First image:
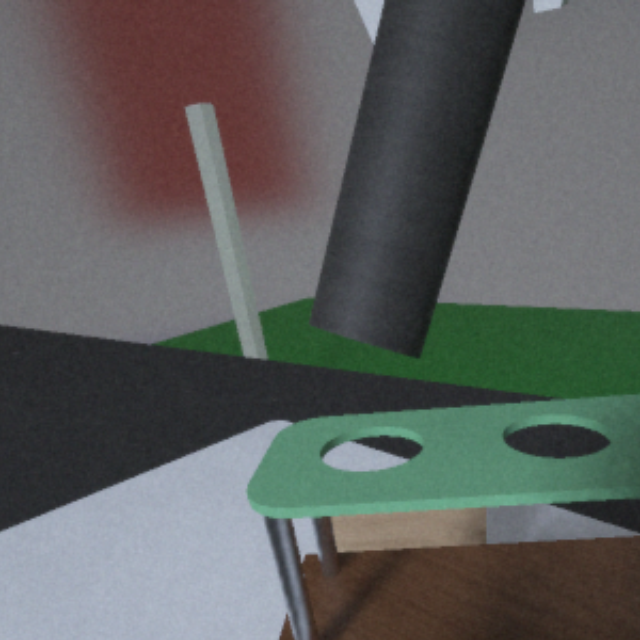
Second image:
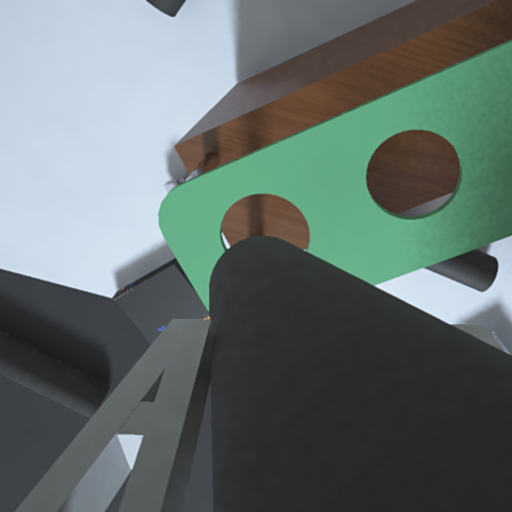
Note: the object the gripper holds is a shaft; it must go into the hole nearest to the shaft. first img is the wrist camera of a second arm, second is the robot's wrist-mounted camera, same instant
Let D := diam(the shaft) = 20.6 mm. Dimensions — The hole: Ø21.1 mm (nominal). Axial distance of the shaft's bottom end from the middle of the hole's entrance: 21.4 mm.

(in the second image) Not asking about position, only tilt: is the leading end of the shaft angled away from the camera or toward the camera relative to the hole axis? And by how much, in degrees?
away, 24.6°
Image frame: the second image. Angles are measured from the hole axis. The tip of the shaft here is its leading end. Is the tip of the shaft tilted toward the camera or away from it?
away
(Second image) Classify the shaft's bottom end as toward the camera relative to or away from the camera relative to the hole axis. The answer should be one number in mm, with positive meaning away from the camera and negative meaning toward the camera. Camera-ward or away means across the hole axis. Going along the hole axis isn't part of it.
0
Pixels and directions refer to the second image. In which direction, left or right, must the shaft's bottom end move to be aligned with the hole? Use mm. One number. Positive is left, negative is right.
2
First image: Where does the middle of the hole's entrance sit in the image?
(372, 447)
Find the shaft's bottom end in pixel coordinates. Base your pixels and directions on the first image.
(365, 341)
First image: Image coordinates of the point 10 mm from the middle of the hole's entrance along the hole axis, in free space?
(366, 399)
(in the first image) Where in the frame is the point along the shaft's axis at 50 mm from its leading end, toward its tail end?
(451, 15)
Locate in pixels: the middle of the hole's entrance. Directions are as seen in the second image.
(264, 235)
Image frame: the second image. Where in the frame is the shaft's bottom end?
(262, 288)
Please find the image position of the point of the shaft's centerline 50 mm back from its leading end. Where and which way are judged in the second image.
(313, 369)
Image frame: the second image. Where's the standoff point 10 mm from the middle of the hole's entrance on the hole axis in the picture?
(259, 255)
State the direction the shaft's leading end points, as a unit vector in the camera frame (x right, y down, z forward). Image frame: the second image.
[-0.19, 0.02, 0.98]
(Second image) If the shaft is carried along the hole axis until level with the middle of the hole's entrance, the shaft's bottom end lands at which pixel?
(273, 239)
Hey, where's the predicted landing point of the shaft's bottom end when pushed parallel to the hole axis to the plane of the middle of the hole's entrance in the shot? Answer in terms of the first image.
(378, 450)
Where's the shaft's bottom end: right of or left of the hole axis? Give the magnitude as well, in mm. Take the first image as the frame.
right, 1 mm
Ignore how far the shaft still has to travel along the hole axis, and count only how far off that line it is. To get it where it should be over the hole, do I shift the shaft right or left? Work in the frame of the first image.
left
